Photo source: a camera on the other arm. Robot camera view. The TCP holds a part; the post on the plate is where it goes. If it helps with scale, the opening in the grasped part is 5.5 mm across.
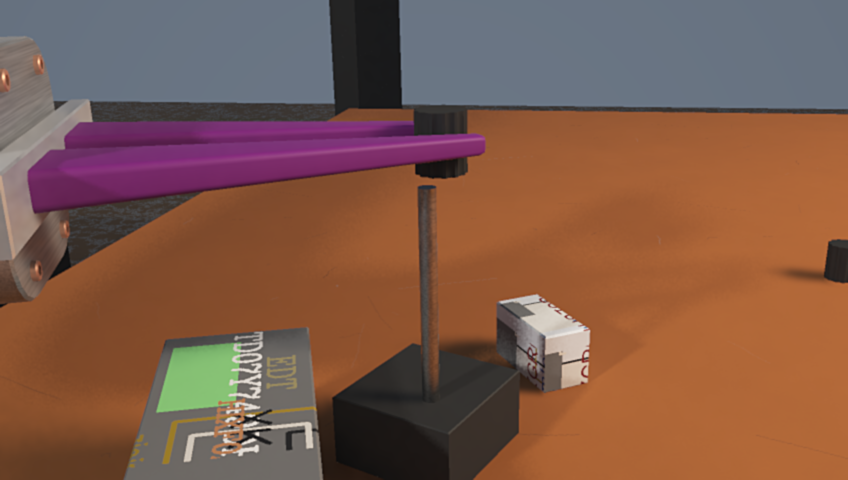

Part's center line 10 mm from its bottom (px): (440, 135)
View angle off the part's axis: 76.3°
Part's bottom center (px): (441, 172)
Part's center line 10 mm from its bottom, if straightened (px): (440, 135)
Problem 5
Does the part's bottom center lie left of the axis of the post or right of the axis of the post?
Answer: Right
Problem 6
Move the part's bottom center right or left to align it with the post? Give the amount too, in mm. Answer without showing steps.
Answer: 4.0 mm left
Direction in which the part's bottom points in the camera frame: [0.02, 0.95, 0.31]
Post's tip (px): (426, 187)
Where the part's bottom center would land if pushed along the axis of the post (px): (441, 186)
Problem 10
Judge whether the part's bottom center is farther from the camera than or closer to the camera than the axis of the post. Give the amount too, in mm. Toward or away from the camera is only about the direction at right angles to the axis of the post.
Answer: 0.7 mm farther
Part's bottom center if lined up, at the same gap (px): (426, 173)
